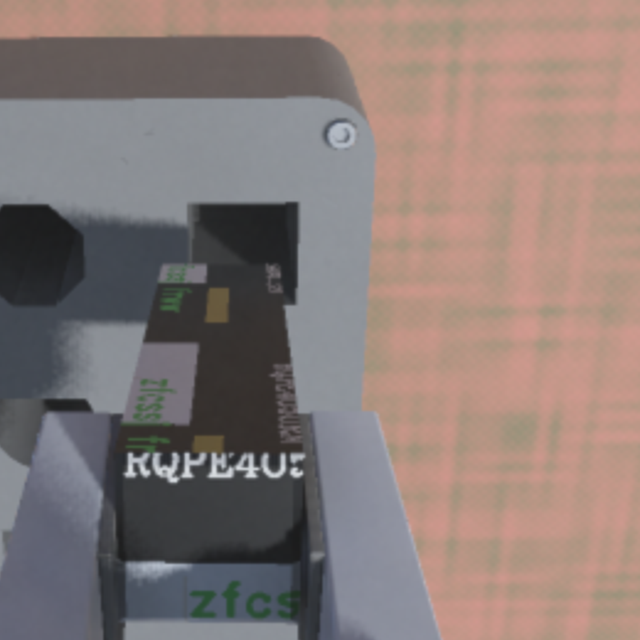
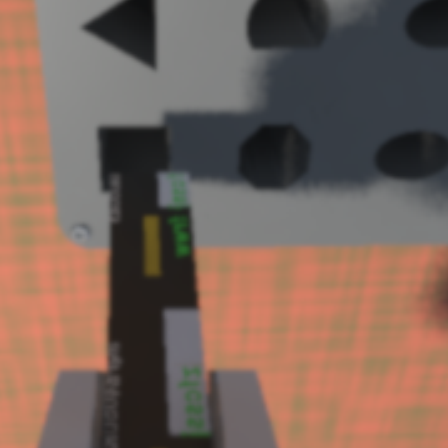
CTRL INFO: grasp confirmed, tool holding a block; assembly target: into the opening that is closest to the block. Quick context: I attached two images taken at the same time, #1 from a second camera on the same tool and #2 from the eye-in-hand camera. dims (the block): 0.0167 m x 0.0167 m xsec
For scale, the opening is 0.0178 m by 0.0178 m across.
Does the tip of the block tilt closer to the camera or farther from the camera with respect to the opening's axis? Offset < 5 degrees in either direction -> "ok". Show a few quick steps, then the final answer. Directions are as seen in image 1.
Tip at (220, 319)
50 mm back along its center line: (214, 438)
If it were straight, that would be at (220, 506)
The difference has a component of 65.1 px closer to the camera
At about 7.67 px/mm, that's 65.1 / 7.67 = 8.5 mm
Its tail end leans asin(8.5 / 50) = 10° that way, so its tip points farther from the camera
Final answer: Farther
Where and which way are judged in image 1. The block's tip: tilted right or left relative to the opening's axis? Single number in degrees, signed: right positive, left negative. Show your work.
Tip at (220, 319)
50 mm back along its center line: (214, 438)
If it were straight, that would be at (220, 506)
The difference has a component of 4.8 px left
At about 9.0 px/mm, that's 4.8 / 9.0 = 0.5 mm
Its tail end leans asin(0.5 / 50) = 1° that way, so its tip points right
Final answer: 1
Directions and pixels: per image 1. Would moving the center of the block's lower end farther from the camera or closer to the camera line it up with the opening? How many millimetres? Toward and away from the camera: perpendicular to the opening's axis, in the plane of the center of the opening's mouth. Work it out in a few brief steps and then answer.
Image 1: tip at (220, 319), opening at (243, 255)
Image 2: tip at (149, 201), opening at (134, 160)
Let g be the gap along the axis, d the offset away from image 1's camera, and s the offset to the right in image 1
s ≈ -3.6 mm
In image 1 it looks 9.2 mm out along the axis: 0.38 g + 0.93 d + 0.02 s = 9.2
In image 2 it looks 8.9 mm out along the axis: 0.43 g - 0.9 d + 0.06 s = 8.9
Solving: g = 22.7 mm, d = 0.7 mm
Final answer: Closer, 0.7 mm
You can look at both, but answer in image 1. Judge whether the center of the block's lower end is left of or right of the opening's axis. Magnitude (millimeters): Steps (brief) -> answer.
Tip at (220, 319), opening at (243, 255)
Gap along the axis ≈ 22.7 mm
Pushed straight in, it lands at (220, 260)
Its miss has a component of 22.4 px left
Scale that way ≈ 6.18 px/mm
Offset = 22.4 / 6.18 = 3.6 mm
Final answer: Left, 3.6 mm
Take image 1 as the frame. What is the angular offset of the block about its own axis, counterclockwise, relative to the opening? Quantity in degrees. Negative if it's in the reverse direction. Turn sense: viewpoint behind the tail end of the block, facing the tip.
0
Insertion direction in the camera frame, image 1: [0.02, -0.49, 0.87]
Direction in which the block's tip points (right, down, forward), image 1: [0.03, -0.33, 0.94]
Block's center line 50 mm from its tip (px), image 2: (155, 375)
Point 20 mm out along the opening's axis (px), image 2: (133, 199)
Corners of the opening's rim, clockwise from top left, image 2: (96, 126), (170, 125), (170, 192), (100, 193)
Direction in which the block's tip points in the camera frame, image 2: [-0.02, -0.78, 0.63]
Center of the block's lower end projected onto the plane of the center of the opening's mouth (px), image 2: (149, 156)
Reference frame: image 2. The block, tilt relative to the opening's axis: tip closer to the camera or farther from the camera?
Closer
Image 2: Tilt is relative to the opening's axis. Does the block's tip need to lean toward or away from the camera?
It needs to lean away from the camera.
